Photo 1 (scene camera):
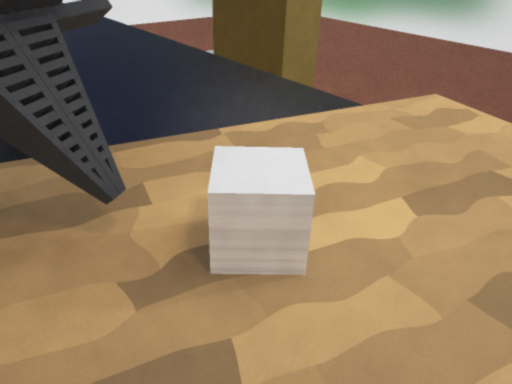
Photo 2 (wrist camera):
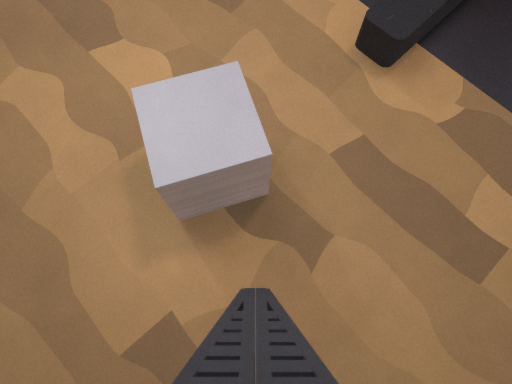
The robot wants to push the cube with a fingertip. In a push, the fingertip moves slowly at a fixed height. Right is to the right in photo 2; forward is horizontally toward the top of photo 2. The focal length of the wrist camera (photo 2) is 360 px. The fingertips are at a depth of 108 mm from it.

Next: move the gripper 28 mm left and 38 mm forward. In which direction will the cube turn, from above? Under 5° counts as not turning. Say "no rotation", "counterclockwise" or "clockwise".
clockwise

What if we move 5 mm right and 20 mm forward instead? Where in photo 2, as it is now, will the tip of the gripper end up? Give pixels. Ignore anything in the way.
[269, 230]

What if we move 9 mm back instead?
[255, 326]
